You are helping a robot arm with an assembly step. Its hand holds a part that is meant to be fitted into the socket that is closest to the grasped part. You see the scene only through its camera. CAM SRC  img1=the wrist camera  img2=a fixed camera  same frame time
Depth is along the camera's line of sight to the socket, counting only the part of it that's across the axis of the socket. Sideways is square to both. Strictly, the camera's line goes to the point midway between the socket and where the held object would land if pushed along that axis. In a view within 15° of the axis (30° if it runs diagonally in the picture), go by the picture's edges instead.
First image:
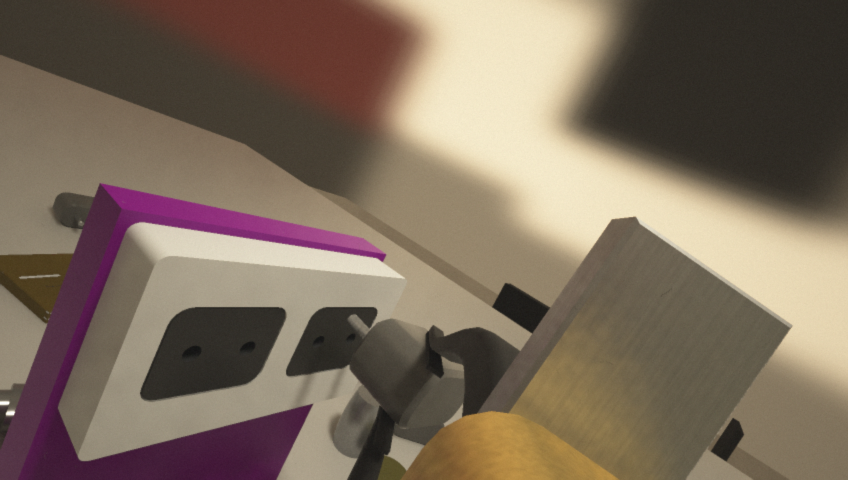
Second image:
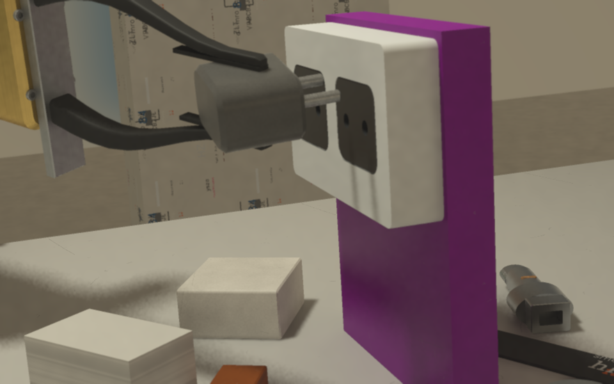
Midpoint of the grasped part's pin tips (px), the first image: (364, 321)
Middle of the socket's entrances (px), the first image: (335, 340)
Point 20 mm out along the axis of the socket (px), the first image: (366, 369)
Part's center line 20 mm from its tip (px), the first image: (396, 353)
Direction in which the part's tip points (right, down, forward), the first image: [-0.67, -0.50, 0.54]
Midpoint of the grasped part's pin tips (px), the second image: (330, 87)
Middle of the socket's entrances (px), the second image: (355, 124)
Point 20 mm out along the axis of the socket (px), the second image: (303, 130)
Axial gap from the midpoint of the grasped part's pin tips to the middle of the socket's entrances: 8.9 mm
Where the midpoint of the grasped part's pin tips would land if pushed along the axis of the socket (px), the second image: (353, 84)
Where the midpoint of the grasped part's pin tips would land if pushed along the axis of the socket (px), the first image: (350, 310)

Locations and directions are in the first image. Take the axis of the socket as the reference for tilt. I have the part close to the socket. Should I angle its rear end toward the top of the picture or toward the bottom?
Top

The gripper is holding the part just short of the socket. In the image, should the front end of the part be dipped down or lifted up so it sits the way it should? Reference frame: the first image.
down

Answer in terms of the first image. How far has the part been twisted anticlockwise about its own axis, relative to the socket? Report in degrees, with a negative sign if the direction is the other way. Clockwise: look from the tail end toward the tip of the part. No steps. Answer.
-11

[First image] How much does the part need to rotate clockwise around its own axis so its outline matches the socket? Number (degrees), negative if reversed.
-11

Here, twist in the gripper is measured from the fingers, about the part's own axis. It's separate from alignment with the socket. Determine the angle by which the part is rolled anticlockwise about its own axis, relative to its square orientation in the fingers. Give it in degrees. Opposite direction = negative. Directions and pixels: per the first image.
0

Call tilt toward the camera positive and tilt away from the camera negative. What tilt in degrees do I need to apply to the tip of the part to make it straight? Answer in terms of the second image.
-3°
